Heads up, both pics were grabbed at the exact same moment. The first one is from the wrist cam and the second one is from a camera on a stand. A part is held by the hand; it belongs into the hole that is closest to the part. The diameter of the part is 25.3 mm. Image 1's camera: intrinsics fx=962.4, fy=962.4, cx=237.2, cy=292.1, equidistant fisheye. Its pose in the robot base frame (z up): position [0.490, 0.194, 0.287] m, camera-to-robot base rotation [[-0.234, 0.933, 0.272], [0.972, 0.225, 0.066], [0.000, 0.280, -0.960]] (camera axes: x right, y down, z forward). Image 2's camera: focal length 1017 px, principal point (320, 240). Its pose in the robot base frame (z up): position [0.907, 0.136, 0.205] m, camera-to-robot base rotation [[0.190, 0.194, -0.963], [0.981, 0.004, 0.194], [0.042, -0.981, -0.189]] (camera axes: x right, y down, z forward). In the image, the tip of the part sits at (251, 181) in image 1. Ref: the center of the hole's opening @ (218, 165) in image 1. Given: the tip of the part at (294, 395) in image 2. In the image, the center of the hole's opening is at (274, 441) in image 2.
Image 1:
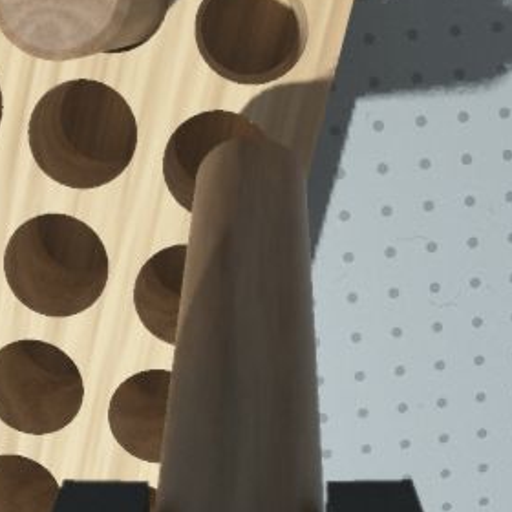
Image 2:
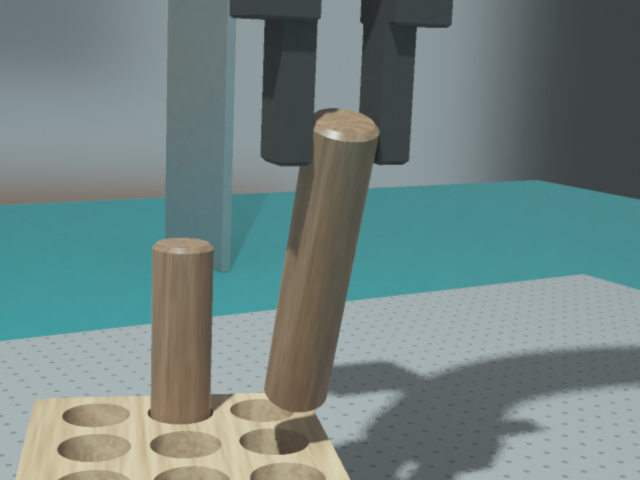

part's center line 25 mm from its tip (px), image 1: (249, 239)
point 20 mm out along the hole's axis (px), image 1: (216, 178)
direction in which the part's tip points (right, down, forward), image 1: [0.03, -0.59, 0.81]
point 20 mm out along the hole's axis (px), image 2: (275, 393)
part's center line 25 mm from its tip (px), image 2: (303, 344)
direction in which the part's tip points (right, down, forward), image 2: [-0.15, 0.86, 0.49]
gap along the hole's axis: 18.8 mm
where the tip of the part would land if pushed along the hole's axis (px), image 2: (293, 439)
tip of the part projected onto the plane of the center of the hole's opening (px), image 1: (250, 168)

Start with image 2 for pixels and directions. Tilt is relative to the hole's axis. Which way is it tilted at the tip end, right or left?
left

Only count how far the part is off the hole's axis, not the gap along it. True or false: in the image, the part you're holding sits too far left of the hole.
False

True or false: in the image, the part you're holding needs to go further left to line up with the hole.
True

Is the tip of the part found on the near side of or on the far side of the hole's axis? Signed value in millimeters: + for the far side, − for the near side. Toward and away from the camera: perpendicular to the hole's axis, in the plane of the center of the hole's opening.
2.4

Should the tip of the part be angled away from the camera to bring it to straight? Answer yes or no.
no

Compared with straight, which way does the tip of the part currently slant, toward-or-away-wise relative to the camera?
Away from the camera

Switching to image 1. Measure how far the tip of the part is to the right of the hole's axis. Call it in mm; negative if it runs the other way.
8.0

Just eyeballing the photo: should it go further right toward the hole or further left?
It should go further left.
